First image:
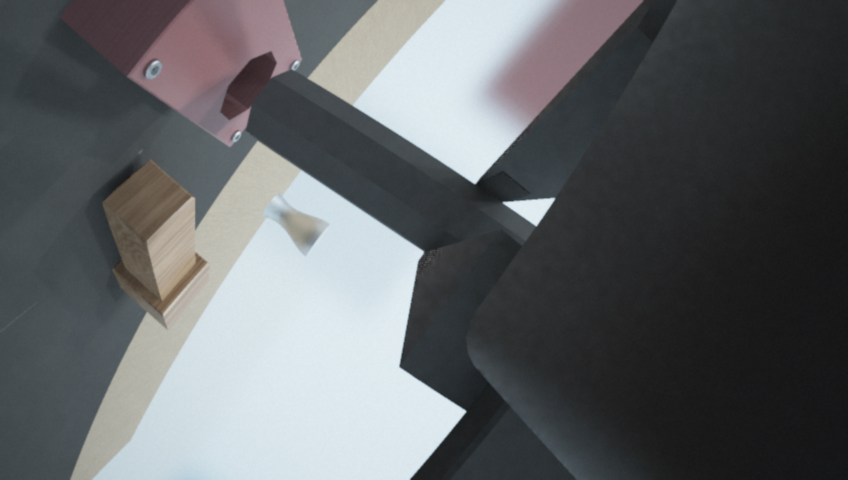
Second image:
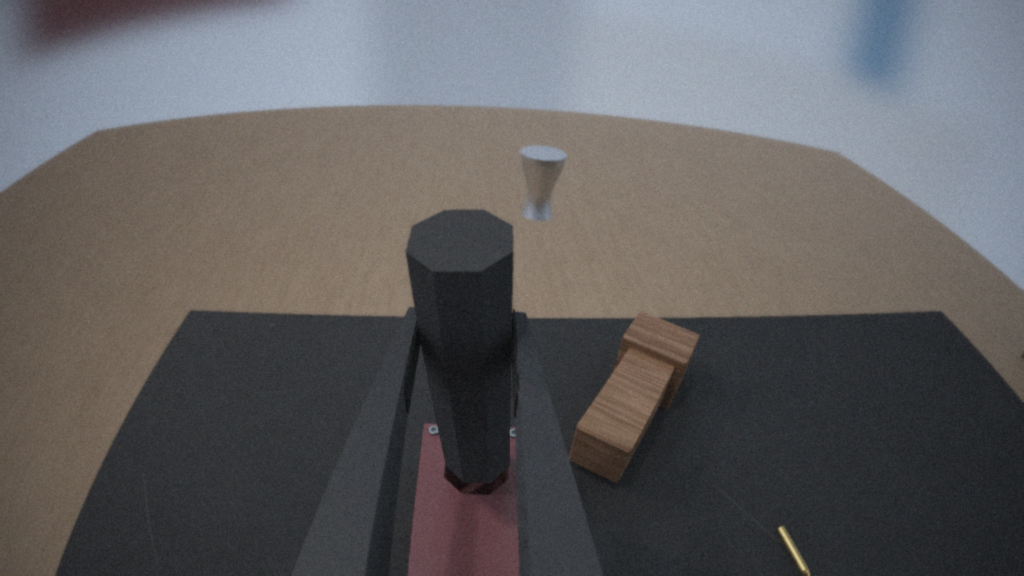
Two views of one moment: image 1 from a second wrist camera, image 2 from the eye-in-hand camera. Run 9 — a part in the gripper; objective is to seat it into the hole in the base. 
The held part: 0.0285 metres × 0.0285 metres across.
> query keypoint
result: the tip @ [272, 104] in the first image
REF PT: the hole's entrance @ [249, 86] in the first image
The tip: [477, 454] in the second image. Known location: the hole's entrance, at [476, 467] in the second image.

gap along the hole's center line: 13.8 mm
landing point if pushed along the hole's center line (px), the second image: [477, 471]
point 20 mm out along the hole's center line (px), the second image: [476, 443]
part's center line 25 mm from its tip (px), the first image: [324, 137]
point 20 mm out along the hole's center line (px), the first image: [286, 114]
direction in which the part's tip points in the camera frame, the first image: [-0.83, -0.55, -0.01]
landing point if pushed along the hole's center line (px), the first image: [247, 85]
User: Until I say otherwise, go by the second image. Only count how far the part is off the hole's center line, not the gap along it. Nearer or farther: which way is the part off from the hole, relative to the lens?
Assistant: Nearer
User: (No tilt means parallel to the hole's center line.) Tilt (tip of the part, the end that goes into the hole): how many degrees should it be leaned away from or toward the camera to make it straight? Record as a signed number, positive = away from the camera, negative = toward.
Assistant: -7°
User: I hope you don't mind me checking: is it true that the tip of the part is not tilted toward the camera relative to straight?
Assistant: Yes
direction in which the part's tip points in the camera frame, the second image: [-0.03, 0.75, 0.66]
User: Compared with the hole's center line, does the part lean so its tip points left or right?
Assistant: right
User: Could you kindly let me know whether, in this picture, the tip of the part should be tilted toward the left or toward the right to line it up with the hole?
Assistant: The tip should be tilted toward the left.
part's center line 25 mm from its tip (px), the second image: [475, 426]
